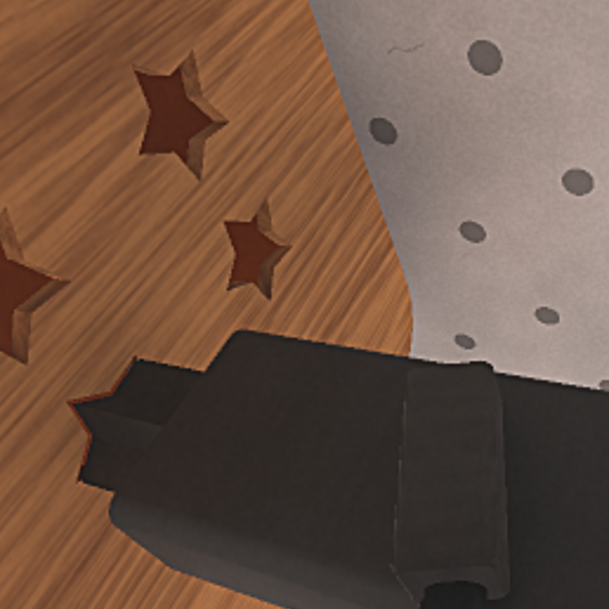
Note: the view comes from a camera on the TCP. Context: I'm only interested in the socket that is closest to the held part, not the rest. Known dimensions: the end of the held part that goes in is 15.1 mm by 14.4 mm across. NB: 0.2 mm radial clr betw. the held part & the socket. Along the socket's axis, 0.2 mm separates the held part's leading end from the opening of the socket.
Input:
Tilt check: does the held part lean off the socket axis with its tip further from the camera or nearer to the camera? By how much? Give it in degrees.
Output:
0°
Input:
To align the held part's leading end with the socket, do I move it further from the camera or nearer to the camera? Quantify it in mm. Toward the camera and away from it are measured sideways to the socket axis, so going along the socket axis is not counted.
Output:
further, 0.1 mm
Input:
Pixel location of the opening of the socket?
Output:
(123, 422)
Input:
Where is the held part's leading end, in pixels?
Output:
(123, 423)
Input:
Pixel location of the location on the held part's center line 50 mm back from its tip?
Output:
(526, 525)
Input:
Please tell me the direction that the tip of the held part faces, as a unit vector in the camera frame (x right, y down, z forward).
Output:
[-0.93, -0.14, 0.35]
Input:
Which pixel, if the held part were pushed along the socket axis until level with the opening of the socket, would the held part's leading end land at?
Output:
(122, 423)
